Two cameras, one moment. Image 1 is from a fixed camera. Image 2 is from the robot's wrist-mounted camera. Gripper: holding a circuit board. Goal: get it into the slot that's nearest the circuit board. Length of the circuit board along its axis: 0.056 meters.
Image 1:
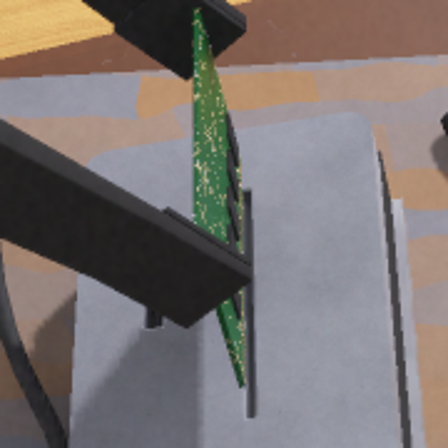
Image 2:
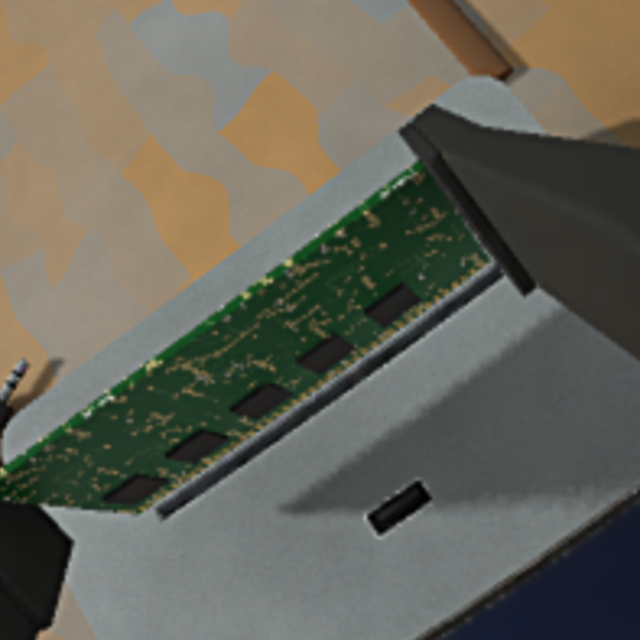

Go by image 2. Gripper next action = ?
It's lined up and straight, so slide it straight in.
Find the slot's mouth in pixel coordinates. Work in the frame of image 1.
[248, 297]
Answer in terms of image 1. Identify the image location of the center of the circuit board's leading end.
[240, 270]
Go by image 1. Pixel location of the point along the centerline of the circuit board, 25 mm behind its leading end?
[221, 204]
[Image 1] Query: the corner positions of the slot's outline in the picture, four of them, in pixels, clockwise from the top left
[241, 193], [250, 192], [255, 412], [245, 413]
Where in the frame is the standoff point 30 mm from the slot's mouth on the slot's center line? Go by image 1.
[225, 220]
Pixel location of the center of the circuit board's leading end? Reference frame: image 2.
[309, 391]
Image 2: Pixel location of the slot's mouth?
[326, 398]
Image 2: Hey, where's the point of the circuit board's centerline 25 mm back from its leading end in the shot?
[262, 371]
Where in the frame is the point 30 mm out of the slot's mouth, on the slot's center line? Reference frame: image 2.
[275, 376]
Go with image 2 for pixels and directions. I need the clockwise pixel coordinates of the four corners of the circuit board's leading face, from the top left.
[142, 502], [478, 261], [483, 267], [146, 509]
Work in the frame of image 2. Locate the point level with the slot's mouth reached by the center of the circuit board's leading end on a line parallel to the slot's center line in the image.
[326, 398]
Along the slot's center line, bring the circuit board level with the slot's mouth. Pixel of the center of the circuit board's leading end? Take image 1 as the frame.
[248, 297]
